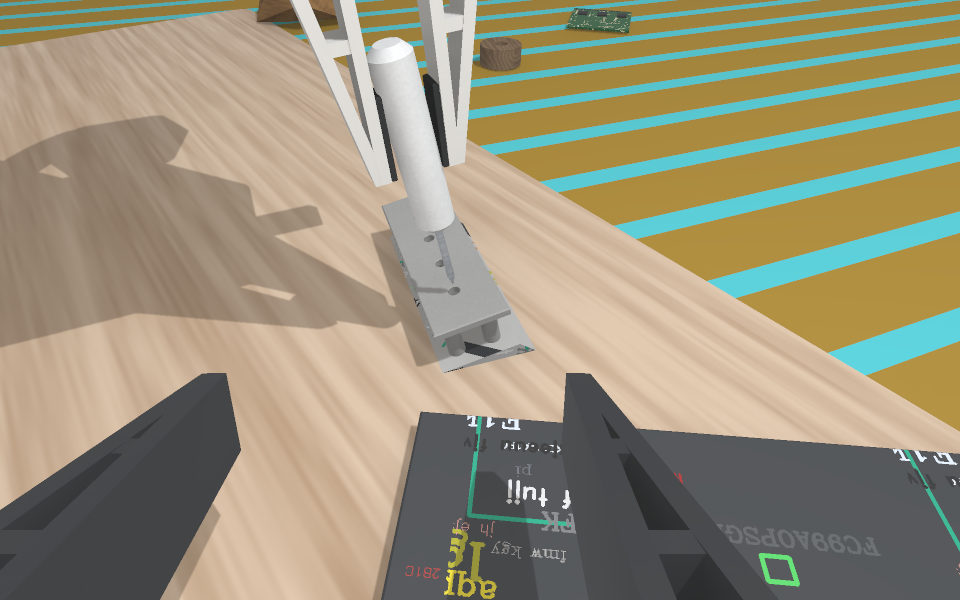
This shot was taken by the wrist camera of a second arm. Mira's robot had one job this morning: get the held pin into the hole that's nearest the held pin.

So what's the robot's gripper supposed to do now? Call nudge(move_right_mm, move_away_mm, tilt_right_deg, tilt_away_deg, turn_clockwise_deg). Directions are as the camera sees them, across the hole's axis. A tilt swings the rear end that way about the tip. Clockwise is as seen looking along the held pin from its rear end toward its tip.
nudge(-0.3, 0.4, 0, 0, 0)
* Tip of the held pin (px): (453, 283)
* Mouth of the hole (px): (453, 290)
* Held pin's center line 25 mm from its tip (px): (432, 209)
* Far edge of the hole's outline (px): (452, 286)
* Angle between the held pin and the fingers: 5.4°
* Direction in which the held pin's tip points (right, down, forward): [0.17, 0.71, 0.69]
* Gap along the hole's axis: 3 mm
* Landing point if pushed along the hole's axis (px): (455, 291)
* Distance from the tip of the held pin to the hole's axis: 1 mm
